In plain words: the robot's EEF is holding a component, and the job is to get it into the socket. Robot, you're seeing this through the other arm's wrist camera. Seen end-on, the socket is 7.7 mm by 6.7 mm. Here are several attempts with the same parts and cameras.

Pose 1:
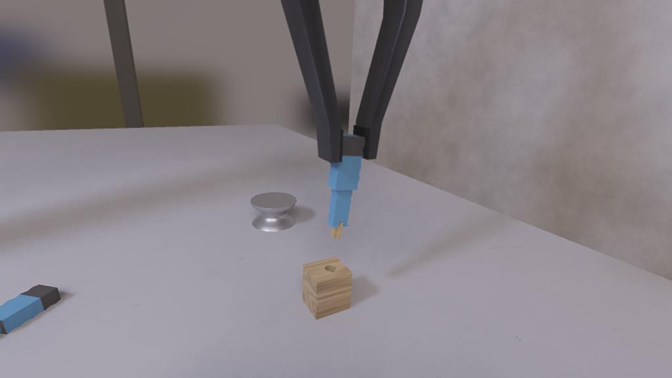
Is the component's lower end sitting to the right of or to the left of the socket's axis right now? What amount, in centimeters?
0.2 cm right

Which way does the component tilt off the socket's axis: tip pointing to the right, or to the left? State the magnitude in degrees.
5° left

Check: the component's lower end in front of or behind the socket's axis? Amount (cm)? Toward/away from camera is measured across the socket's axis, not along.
0.2 cm in front
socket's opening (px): (330, 267)

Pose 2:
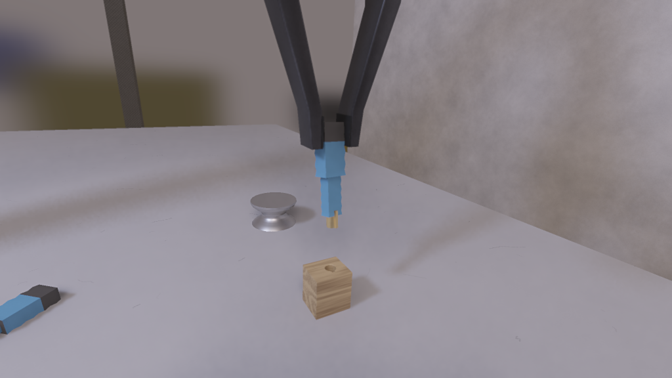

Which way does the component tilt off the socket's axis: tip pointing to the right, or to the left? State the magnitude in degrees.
4° right

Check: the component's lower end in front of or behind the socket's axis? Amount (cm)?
0.3 cm in front
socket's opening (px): (330, 267)

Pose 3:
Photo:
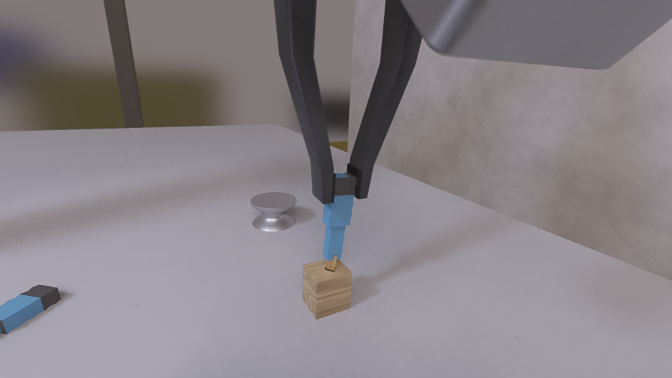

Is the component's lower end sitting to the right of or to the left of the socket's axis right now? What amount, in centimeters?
0.0 cm

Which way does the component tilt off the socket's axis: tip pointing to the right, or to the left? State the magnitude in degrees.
4° left

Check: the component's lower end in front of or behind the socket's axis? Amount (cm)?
0.0 cm
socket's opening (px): (330, 267)

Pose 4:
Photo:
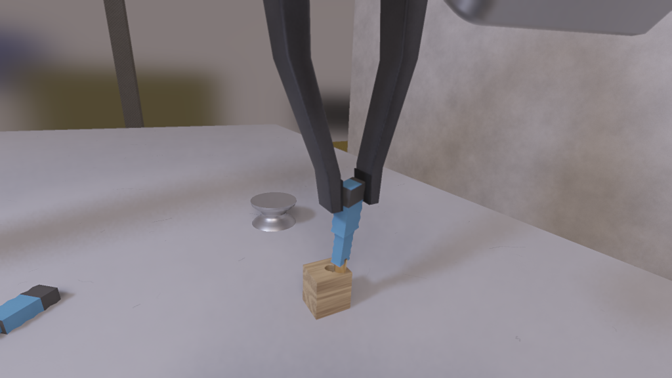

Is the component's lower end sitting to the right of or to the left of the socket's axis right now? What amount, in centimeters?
0.5 cm right

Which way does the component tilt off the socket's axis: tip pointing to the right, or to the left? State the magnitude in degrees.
4° left

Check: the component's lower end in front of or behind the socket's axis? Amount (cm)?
0.3 cm in front
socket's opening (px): (330, 267)

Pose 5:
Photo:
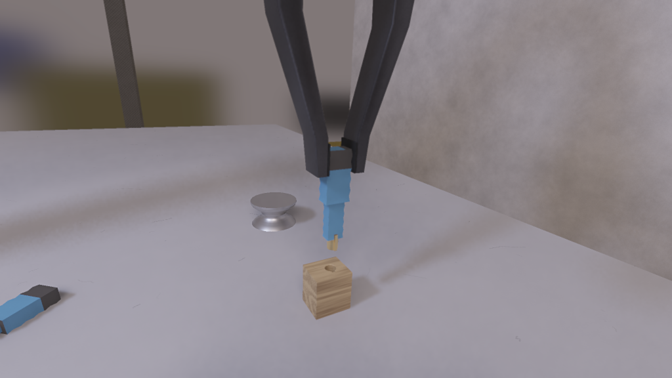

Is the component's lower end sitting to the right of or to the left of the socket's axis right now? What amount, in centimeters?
0.1 cm right

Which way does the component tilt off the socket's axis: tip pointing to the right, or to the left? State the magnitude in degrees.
0°

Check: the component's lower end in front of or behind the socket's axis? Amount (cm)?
0.4 cm in front
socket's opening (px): (330, 267)

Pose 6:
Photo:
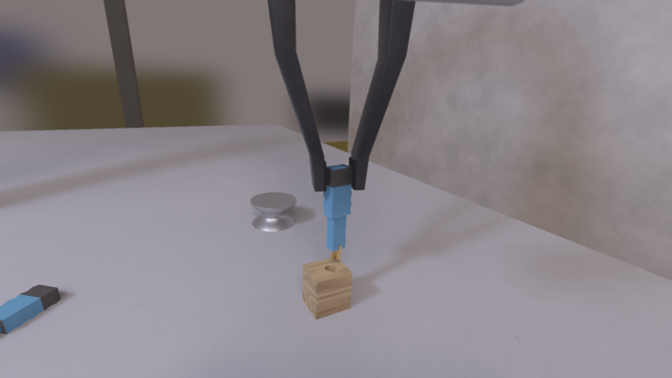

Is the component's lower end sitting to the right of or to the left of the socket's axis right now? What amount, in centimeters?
0.3 cm right

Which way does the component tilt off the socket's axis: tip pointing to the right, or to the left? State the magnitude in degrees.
1° right

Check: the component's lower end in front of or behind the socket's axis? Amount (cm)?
0.7 cm behind
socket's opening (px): (330, 267)

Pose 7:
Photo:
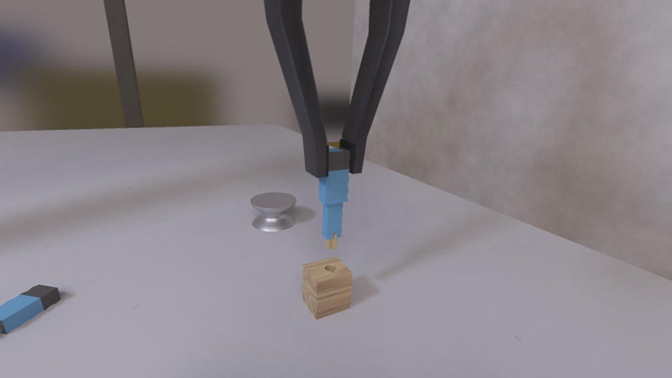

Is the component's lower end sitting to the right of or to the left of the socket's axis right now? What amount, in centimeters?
0.0 cm

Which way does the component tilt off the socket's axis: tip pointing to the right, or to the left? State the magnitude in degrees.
0°

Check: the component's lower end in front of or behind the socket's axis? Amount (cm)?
0.0 cm
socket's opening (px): (330, 267)

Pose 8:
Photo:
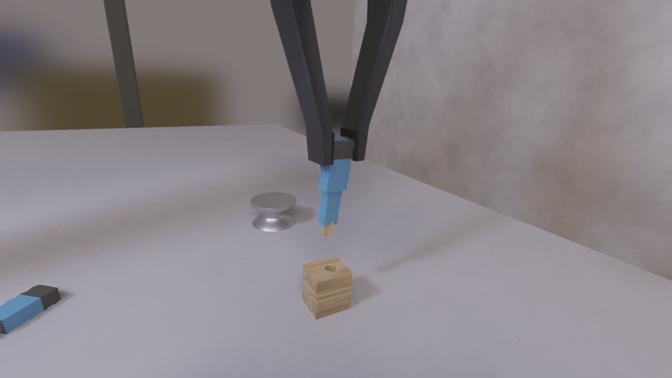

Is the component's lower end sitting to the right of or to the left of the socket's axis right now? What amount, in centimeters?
0.3 cm left

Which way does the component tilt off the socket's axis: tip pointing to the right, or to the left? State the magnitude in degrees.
6° left

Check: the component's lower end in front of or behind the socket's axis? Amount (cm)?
0.5 cm behind
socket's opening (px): (330, 267)
